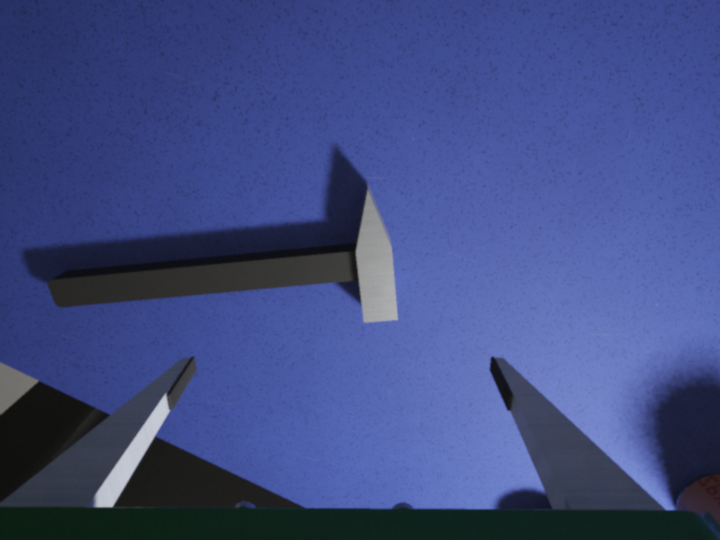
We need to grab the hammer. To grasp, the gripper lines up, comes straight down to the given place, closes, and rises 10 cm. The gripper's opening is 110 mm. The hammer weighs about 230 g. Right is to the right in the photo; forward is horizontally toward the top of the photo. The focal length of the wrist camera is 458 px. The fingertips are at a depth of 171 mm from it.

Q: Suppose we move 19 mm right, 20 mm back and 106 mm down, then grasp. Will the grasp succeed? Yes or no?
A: Yes
